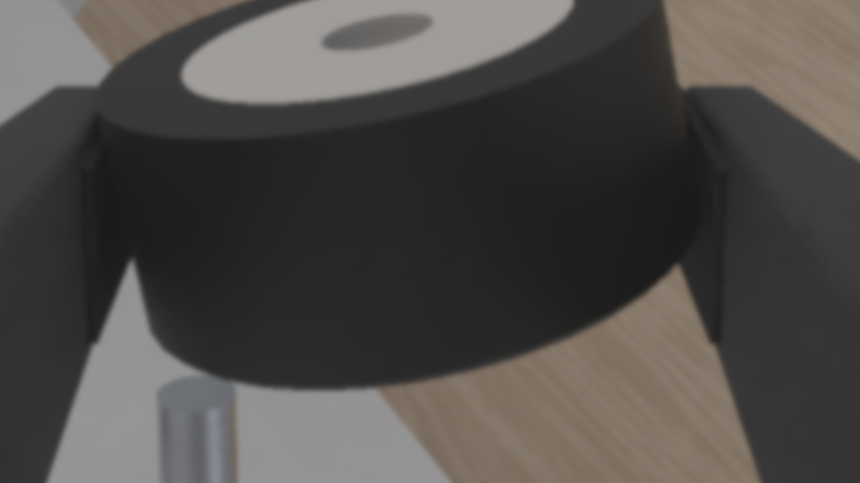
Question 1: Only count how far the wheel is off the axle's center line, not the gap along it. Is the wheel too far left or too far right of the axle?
right
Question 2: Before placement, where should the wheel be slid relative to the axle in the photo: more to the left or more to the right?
It should be slid more to the left.
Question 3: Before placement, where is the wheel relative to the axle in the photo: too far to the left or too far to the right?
It's too far to the right.
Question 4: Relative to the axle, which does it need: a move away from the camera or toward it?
away
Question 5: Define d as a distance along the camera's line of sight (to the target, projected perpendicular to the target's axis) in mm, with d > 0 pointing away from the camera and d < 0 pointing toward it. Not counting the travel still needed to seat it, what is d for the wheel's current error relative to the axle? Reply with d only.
-4.2
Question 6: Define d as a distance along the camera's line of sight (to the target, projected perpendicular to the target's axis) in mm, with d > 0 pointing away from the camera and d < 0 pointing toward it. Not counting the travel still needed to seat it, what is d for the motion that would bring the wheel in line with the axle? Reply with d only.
4.2
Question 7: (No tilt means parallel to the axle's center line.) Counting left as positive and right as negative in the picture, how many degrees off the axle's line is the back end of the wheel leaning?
11.1°
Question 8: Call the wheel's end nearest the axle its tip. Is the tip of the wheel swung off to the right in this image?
Yes.
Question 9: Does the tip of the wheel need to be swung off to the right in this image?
No.
